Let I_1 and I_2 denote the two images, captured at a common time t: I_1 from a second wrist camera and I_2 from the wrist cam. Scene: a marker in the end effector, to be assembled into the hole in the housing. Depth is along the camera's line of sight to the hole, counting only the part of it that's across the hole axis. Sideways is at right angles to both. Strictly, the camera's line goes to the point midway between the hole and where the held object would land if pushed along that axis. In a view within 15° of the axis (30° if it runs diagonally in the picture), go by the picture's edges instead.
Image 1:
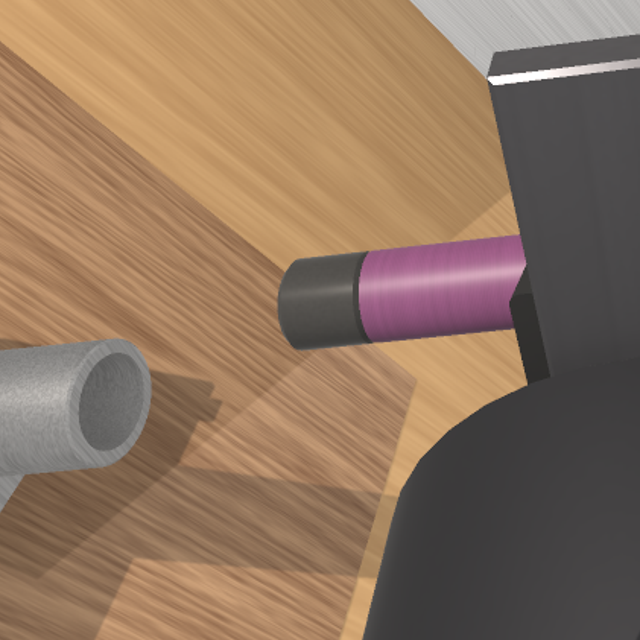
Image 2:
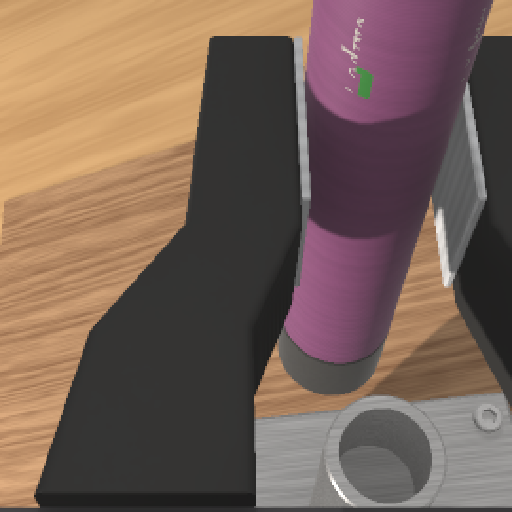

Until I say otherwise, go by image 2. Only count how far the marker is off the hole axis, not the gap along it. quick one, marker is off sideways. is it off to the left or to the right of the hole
to the left
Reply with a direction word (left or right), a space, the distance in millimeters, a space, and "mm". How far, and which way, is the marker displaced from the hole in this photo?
left 13 mm
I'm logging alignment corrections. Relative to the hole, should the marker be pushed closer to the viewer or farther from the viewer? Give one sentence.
It should be pushed closer to the viewer.
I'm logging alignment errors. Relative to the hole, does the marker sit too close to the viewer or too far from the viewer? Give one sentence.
It sits too far from the viewer.
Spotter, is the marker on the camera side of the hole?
No
